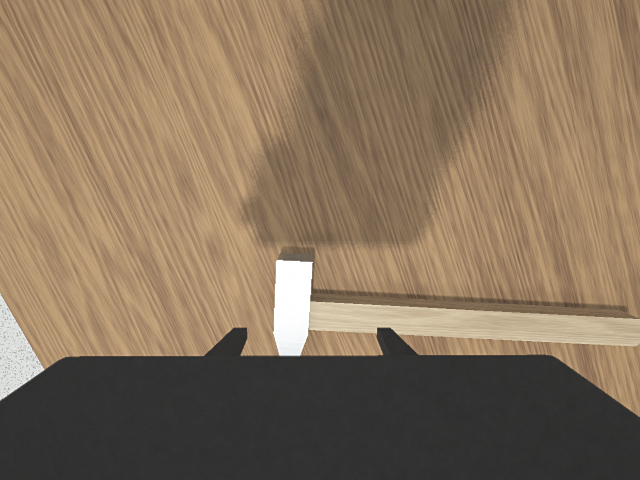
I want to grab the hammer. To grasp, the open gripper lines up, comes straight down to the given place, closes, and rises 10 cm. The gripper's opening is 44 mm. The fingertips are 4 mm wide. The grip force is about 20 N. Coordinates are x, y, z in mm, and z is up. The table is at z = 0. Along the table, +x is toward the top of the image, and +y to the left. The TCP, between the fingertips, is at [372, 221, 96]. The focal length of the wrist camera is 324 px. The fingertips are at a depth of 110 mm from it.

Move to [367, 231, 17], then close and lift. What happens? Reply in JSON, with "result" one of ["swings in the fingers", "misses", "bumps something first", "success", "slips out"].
{"result": "success"}

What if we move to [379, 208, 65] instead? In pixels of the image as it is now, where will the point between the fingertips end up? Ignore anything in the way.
[344, 283]

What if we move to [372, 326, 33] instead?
[112, 280]

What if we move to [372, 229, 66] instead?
[294, 301]

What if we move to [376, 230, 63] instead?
[291, 289]

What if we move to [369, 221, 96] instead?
[311, 339]

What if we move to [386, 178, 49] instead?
[402, 258]

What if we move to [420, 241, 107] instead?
[239, 190]

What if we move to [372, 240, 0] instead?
[282, 264]
